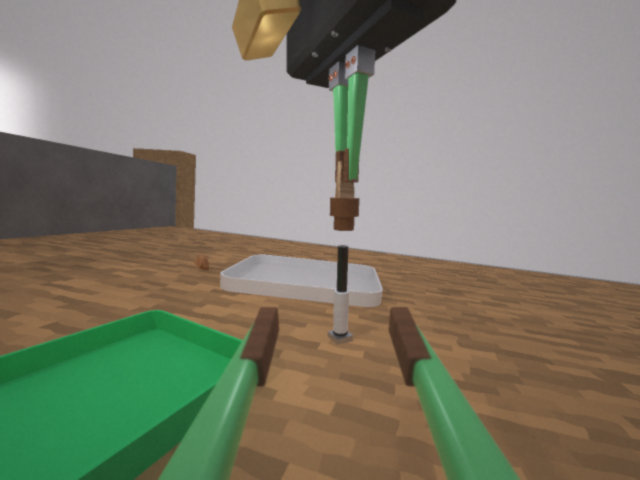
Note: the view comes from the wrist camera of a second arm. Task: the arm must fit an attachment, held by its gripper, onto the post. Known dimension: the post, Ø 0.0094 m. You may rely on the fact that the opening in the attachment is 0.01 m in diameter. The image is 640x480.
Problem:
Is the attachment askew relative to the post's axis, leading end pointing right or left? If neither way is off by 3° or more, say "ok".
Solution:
ok

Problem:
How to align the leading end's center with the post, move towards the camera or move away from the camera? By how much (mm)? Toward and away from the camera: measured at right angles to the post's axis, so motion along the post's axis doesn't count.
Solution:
Unclear from this view: somewhere between 9.0 mm towards and 10.0 mm away. I'd look again from closer, or from another side.

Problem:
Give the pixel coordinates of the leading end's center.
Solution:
x=343, y=229

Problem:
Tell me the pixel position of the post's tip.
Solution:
x=343, y=246

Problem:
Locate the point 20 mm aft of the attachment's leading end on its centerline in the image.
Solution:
x=344, y=205

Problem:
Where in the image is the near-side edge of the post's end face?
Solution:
x=343, y=247

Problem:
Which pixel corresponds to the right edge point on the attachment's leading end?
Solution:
x=354, y=229

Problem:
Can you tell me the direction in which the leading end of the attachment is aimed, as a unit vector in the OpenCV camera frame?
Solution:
[-0.02, 0.99, 0.17]

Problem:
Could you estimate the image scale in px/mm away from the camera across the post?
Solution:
0.2

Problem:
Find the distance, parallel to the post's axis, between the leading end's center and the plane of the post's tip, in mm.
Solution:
14.3 mm

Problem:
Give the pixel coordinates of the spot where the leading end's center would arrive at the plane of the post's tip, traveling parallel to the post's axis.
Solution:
x=343, y=246

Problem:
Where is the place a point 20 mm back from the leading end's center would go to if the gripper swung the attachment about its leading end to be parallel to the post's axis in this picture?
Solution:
x=344, y=205

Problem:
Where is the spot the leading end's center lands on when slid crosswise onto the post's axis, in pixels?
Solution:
x=343, y=229
